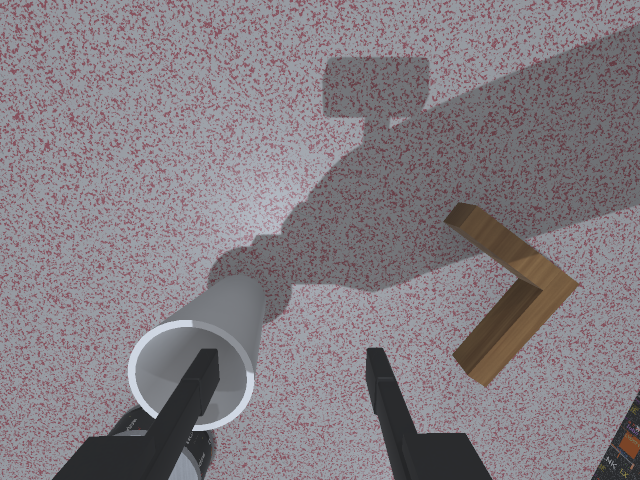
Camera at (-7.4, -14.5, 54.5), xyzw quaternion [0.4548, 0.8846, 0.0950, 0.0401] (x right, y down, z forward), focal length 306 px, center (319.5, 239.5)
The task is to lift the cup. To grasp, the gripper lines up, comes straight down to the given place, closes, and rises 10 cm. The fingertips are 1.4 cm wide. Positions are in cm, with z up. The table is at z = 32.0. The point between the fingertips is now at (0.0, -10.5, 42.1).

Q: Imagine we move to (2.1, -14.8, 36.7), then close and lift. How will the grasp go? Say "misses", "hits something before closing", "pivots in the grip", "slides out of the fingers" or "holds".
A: holds

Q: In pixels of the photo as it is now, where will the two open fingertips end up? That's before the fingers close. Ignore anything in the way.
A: (168, 301) and (276, 301)

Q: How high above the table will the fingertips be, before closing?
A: 4.7 cm

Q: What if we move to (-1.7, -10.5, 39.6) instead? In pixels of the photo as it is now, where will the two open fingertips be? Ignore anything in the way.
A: (250, 312) and (377, 312)

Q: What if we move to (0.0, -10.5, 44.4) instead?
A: (200, 401) and (375, 400)

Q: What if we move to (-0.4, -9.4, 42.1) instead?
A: (244, 370) and (389, 369)

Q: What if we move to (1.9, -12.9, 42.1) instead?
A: (150, 368) and (297, 367)

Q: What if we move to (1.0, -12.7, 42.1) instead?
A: (163, 356) and (312, 355)

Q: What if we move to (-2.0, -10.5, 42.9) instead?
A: (238, 341) and (398, 341)

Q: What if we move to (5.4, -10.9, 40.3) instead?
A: (168, 415) and (292, 414)
